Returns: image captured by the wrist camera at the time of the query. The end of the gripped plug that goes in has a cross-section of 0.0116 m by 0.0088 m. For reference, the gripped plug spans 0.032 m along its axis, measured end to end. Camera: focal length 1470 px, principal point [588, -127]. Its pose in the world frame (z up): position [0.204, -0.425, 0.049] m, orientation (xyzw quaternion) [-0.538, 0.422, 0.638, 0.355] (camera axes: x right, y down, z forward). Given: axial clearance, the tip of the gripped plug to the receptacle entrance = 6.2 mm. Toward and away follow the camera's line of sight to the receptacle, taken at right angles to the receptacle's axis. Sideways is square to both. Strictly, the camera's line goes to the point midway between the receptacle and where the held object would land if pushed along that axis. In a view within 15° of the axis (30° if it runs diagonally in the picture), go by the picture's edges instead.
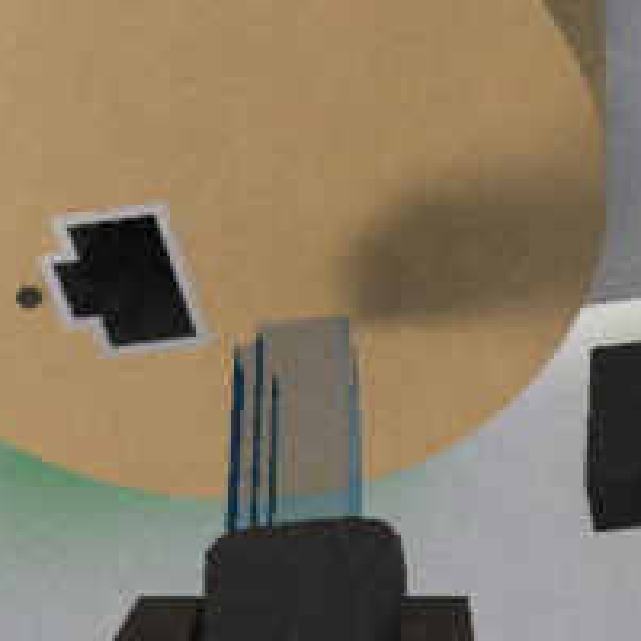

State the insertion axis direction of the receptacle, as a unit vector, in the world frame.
[0.00, 1.00, 0.00]
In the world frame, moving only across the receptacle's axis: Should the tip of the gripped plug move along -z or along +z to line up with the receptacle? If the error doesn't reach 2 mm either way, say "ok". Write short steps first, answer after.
Move right ≈ -15.1 mm, along [-0.50, 0.00, -0.86]
Move farther from the camera ≈ 3.9 mm, along [-0.86, 0.00, 0.50]
z: -15.1 × -0.86 + 3.9 × 0.5 = 14.9 mm
Answer: +z
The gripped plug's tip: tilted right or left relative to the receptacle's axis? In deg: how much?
15 degrees left
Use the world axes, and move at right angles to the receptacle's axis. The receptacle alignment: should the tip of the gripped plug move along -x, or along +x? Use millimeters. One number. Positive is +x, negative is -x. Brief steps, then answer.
Move right ≈ -15.1 mm, along [-0.50, 0.00, -0.86]
Move farther from the camera ≈ 3.9 mm, along [-0.86, 0.00, 0.50]
x: -15.1 × -0.5 + 3.9 × -0.86 = 4.2 mm
Answer: 4.2
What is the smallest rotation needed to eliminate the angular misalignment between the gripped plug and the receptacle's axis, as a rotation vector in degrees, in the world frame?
[-2, 0, 26]
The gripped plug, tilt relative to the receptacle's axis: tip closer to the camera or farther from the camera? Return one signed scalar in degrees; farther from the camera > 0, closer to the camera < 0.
-22
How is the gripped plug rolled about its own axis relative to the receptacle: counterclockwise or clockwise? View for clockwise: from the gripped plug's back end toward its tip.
clockwise
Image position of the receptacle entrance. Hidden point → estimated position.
[132, 281]
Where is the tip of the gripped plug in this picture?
[311, 350]
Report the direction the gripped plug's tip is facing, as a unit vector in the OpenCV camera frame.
[-0.11, -0.74, 0.66]
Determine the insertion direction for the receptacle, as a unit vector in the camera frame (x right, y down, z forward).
[0.00, -0.39, 0.92]
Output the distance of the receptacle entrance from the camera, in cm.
13.0 cm
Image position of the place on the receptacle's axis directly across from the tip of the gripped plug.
[109, 333]
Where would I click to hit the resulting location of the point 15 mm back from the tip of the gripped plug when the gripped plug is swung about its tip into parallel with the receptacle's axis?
[273, 501]
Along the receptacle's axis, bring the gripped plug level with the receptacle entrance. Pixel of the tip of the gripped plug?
[324, 297]
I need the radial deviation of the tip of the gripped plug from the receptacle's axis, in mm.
15.6
